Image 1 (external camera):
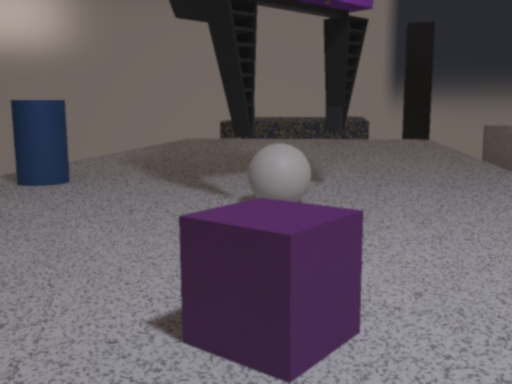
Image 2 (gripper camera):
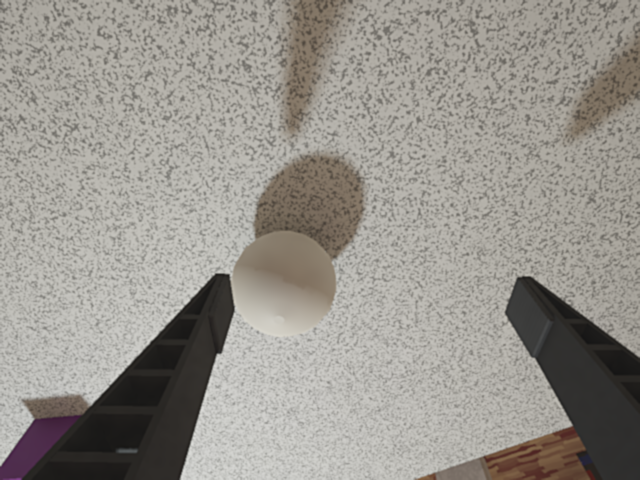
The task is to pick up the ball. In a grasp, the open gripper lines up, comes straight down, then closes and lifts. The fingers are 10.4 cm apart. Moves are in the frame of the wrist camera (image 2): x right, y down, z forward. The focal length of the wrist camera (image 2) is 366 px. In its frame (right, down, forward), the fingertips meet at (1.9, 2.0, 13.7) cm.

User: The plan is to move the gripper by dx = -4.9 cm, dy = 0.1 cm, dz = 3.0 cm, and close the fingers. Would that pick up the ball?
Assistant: Yes.

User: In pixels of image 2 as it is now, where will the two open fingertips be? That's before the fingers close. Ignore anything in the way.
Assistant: (143, 284) and (369, 286)

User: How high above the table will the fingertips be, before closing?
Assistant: 3.0 cm

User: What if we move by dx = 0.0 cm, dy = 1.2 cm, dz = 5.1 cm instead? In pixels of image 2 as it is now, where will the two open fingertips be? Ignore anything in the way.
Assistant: (256, 301) and (458, 304)

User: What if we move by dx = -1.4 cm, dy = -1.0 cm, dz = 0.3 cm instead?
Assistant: (198, 265) and (470, 268)

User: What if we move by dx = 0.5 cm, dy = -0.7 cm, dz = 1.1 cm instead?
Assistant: (252, 269) and (508, 272)

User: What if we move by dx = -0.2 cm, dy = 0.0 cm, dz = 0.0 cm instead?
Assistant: (226, 291) and (503, 294)
